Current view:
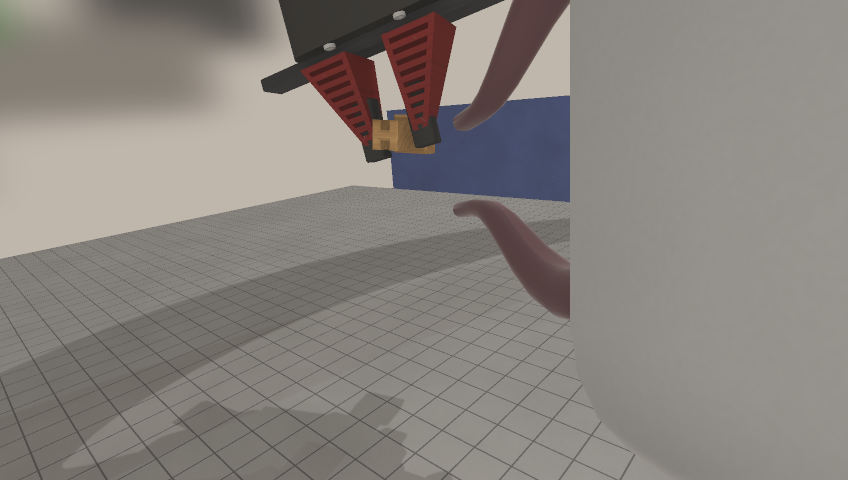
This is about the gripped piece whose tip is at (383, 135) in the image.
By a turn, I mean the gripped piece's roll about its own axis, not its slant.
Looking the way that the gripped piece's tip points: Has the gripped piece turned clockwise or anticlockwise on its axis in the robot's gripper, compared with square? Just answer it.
Anticlockwise
